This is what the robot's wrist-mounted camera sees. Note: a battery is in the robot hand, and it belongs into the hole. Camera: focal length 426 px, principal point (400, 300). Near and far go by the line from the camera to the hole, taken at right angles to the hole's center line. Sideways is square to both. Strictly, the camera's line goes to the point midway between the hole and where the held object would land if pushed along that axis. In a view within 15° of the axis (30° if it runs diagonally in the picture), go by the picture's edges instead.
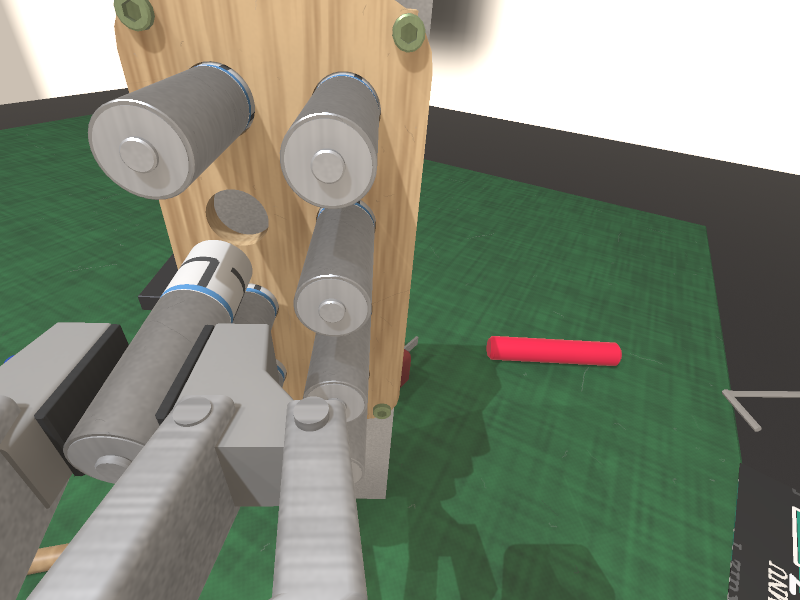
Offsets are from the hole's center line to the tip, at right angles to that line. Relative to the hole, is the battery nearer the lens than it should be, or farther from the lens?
Farther
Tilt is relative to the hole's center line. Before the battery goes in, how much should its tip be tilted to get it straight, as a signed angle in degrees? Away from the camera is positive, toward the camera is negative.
+3°
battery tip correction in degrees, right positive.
2
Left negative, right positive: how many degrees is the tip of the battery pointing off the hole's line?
-2°
